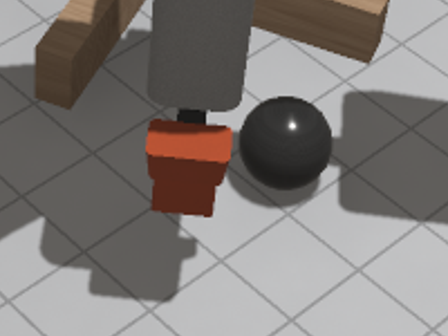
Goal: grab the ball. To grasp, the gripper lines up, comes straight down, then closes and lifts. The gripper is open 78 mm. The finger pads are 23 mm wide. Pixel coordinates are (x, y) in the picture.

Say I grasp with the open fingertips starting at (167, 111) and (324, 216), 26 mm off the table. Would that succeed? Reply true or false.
false
